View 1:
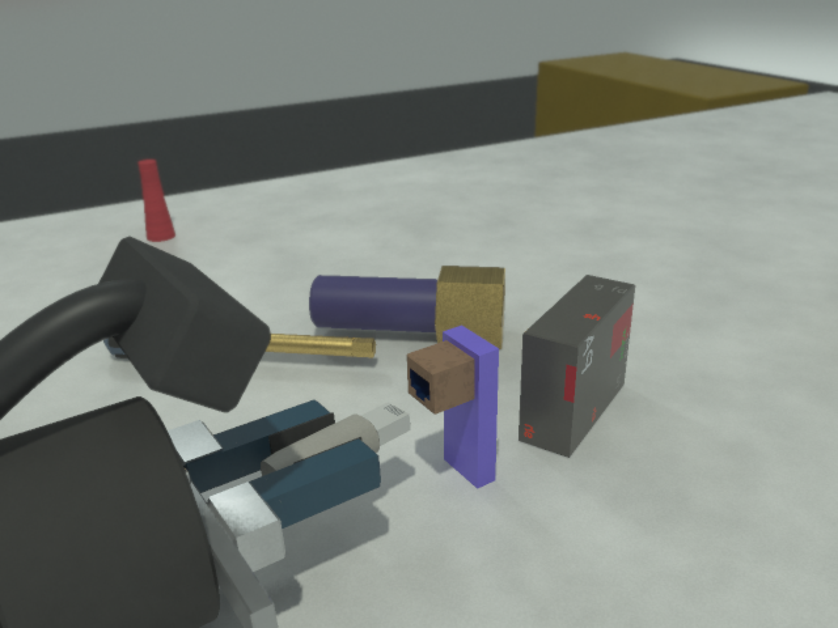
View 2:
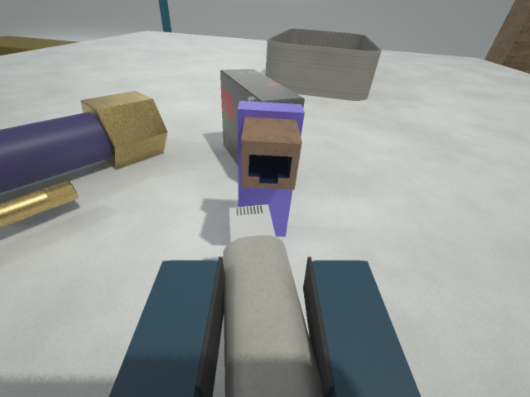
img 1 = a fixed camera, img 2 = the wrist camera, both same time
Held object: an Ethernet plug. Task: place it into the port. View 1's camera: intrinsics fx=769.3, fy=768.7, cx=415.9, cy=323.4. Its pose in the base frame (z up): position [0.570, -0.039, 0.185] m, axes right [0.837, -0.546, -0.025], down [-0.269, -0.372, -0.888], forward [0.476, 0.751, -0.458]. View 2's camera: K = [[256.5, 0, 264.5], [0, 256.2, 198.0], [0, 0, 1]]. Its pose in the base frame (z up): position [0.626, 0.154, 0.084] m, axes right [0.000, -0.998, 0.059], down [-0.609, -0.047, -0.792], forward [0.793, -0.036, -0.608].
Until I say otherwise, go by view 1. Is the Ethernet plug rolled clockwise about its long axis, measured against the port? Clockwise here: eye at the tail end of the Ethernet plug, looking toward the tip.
No

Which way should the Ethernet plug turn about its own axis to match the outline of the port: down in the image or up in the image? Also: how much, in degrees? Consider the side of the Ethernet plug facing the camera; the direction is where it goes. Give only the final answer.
3° down

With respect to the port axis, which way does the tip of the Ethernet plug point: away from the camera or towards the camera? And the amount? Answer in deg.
6° away

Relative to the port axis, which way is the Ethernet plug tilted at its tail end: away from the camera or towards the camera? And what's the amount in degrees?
6° towards

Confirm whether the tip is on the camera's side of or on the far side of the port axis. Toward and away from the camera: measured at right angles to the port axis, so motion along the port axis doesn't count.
Far side

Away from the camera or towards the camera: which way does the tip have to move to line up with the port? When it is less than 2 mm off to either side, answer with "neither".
Towards

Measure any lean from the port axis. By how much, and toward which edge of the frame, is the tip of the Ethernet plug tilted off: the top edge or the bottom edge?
5° toward the top edge

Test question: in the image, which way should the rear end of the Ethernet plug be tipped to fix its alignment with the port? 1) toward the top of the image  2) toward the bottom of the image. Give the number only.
1
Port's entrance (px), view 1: (419, 384)
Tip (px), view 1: (399, 415)
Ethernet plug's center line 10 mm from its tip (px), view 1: (377, 427)
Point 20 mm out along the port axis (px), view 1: (369, 402)
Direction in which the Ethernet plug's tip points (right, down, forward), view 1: [0.75, -0.32, 0.57]
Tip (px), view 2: (249, 213)
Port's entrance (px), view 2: (269, 166)
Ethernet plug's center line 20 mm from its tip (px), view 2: (256, 267)
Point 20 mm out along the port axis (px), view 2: (271, 211)
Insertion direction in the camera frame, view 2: [0.00, -0.61, 0.79]
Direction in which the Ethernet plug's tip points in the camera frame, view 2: [-0.14, -0.61, 0.78]
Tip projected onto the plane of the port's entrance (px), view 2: (249, 203)
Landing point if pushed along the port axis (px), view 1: (412, 410)

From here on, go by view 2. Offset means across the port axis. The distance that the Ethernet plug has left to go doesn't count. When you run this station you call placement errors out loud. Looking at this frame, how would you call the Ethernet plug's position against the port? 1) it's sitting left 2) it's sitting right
1

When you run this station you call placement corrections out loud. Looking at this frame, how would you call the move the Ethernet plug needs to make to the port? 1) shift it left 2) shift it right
2
